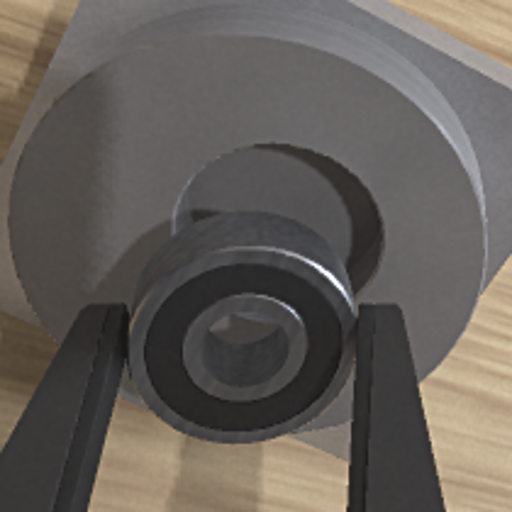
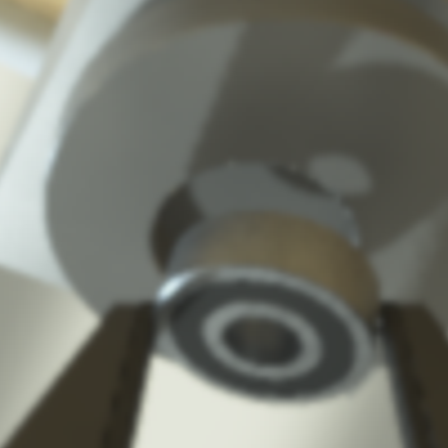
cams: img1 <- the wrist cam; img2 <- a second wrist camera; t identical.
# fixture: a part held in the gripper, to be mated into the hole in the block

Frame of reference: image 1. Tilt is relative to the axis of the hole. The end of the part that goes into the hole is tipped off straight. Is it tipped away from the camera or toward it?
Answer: away
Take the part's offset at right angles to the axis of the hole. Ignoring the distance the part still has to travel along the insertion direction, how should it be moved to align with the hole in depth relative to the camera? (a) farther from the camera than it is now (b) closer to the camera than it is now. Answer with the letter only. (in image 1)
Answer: b
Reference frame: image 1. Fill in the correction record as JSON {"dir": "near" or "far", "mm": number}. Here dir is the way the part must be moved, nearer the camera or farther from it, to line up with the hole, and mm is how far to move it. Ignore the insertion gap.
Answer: {"dir": "near", "mm": 4}
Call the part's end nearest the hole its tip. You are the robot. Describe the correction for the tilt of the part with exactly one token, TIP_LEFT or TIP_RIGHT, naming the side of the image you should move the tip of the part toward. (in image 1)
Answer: TIP_RIGHT
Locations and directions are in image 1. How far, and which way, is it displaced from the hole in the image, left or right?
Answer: 2 mm left
